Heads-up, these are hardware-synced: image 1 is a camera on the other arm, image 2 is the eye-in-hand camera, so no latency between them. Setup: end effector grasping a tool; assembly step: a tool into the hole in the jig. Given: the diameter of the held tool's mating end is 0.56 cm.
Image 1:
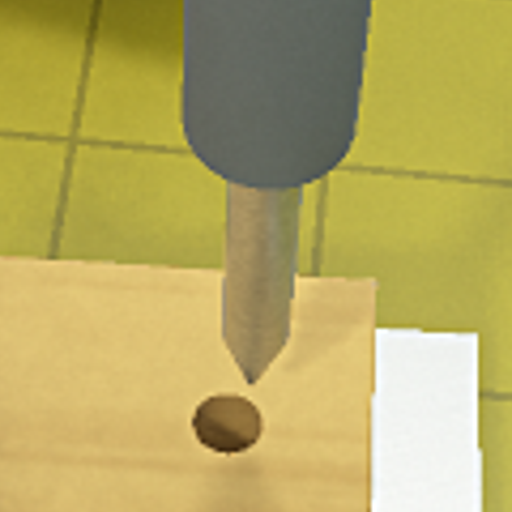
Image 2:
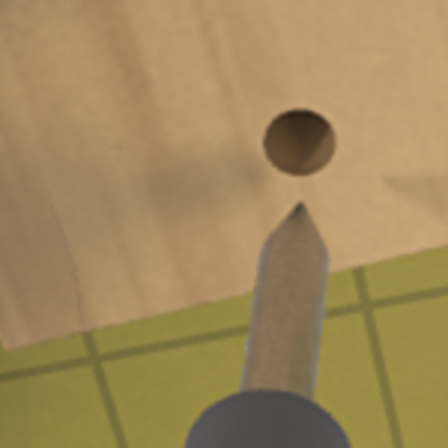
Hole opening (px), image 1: (227, 423)
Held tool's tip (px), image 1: (252, 381)
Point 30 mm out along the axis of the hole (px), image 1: (243, 213)
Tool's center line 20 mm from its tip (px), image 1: (260, 251)
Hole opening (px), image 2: (299, 142)
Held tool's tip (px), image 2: (301, 206)
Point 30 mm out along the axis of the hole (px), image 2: (299, 331)
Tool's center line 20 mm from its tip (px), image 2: (284, 335)
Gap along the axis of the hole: 7.5 mm
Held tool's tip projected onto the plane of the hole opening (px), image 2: (301, 162)
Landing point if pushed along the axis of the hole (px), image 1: (247, 428)
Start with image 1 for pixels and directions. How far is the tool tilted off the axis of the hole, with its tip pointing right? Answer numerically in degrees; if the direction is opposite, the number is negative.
1
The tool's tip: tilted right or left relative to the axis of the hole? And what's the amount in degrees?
1° right
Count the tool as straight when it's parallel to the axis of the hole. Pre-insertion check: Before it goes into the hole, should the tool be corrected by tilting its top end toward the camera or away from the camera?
Its top end should be tilted 3° away from the camera.
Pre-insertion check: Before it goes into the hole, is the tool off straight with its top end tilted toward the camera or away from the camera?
Its top end is tilted 3° toward the camera.
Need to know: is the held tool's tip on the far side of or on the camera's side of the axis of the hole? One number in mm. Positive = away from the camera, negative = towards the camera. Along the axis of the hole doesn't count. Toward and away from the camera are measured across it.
-0.3
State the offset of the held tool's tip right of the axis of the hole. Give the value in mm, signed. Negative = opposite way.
1.8
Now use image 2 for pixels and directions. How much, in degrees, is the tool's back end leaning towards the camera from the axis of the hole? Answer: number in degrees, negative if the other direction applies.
0
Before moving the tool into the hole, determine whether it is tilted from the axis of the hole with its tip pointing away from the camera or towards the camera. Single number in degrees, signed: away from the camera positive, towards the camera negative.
0
